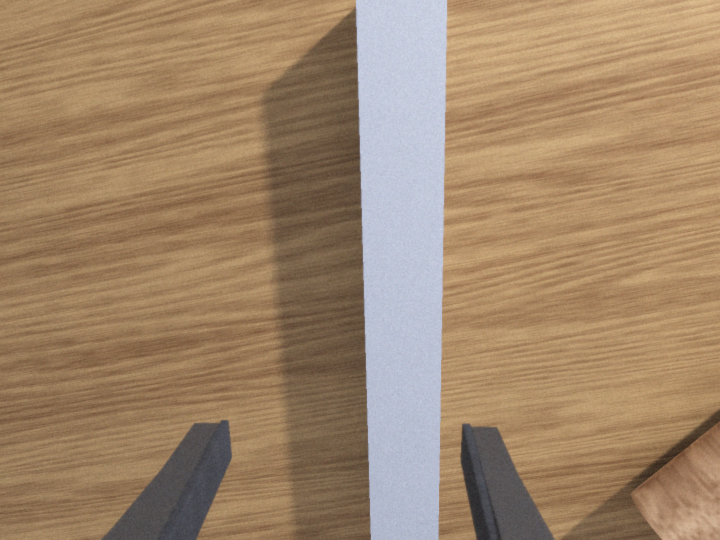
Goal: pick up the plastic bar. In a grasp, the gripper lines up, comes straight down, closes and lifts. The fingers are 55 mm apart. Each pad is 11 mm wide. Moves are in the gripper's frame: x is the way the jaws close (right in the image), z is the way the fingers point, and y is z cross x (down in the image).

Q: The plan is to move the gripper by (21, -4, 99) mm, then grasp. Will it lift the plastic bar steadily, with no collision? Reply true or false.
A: true
